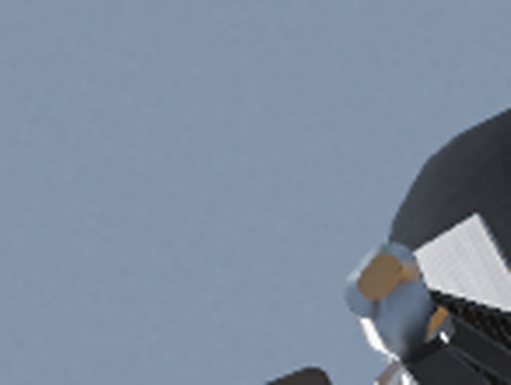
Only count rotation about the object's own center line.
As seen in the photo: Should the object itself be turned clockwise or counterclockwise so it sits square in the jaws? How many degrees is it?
clockwise, 21 degrees

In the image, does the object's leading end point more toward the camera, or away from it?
toward

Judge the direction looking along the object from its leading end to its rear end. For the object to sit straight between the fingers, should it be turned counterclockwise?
no
